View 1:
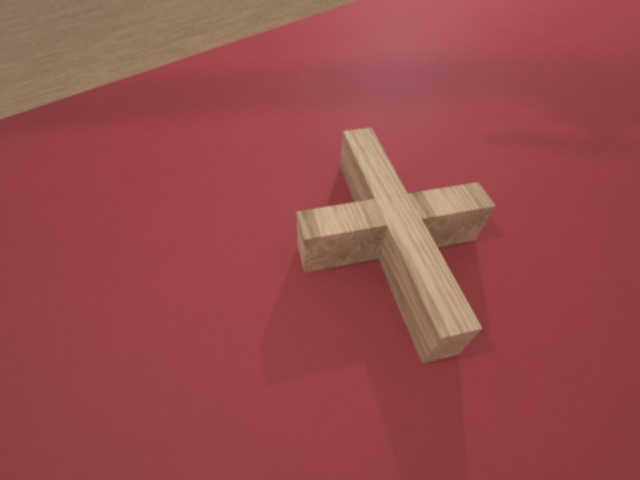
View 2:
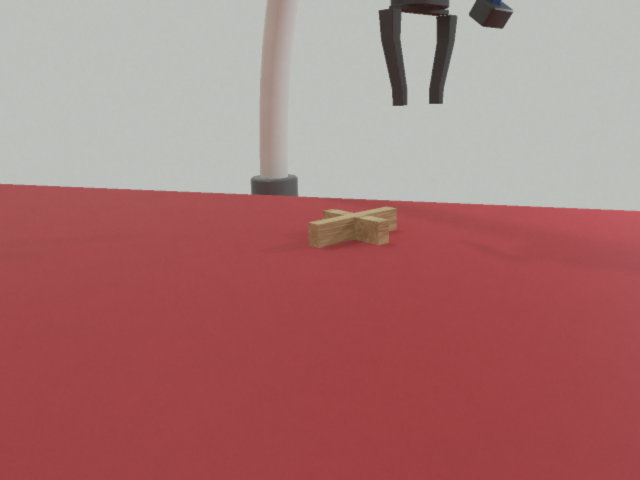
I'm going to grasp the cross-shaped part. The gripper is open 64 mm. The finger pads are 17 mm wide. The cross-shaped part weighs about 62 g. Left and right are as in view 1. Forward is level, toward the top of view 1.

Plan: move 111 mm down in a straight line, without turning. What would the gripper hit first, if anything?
Nothing
